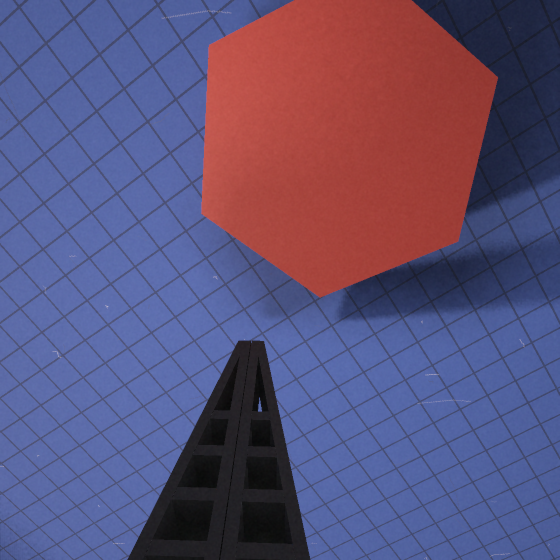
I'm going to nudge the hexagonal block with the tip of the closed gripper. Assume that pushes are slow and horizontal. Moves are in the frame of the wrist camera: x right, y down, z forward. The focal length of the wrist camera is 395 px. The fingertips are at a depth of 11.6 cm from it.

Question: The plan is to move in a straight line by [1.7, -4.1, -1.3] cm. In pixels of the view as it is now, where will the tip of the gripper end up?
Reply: [312, 212]

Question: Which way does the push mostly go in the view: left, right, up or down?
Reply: up

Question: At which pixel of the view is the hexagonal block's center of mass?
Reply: [334, 150]

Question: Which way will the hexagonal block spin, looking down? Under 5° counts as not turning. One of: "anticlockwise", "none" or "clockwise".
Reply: none

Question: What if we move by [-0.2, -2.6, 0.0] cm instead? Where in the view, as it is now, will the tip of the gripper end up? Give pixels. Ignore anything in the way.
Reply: [246, 270]
